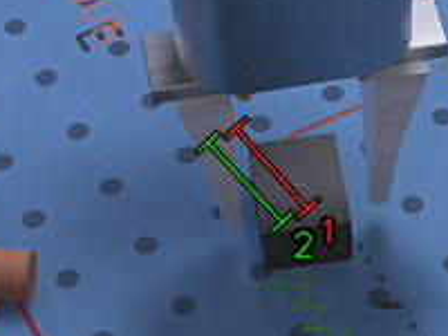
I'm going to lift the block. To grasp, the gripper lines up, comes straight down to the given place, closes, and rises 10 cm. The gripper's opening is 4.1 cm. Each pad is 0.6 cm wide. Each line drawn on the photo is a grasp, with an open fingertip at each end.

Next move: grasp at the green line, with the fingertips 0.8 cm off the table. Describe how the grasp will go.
A finger hits the block on the way in.
